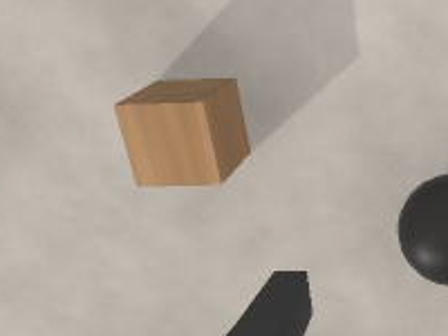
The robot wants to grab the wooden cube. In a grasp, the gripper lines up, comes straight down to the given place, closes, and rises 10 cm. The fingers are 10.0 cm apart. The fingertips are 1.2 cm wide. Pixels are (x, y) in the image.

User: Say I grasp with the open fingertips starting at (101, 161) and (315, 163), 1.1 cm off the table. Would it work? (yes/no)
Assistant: yes
